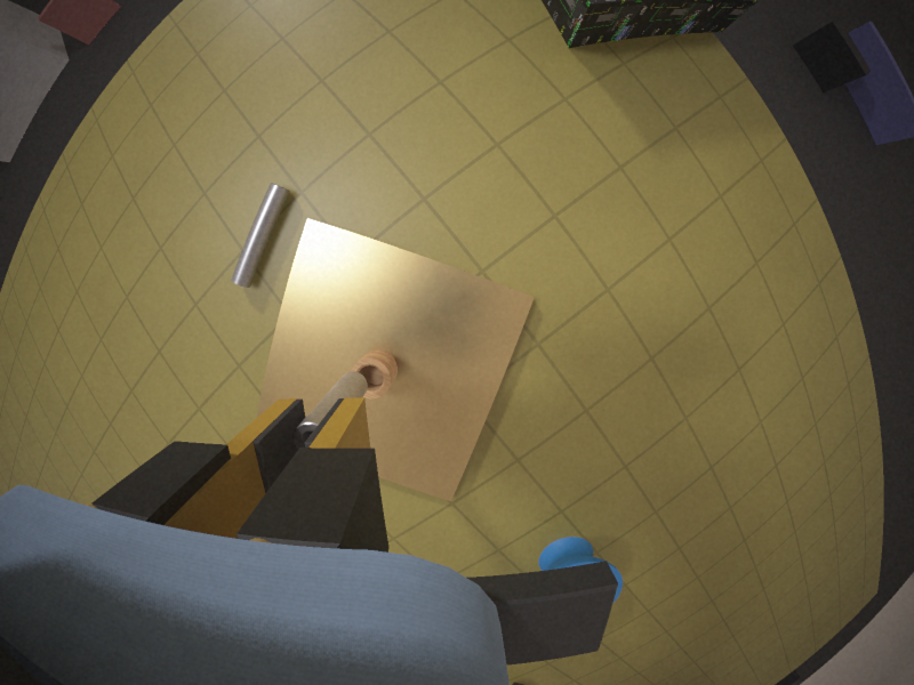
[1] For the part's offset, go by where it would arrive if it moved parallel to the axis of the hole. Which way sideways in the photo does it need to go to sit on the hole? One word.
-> right
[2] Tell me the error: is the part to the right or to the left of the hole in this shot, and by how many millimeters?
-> To the left, 3 millimeters
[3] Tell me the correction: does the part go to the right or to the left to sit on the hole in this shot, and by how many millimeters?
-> To the right, 3 millimeters
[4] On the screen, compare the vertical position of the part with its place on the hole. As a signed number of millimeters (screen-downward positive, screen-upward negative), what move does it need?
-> +2 mm
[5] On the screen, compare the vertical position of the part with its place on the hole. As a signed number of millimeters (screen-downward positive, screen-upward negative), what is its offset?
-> -2 mm
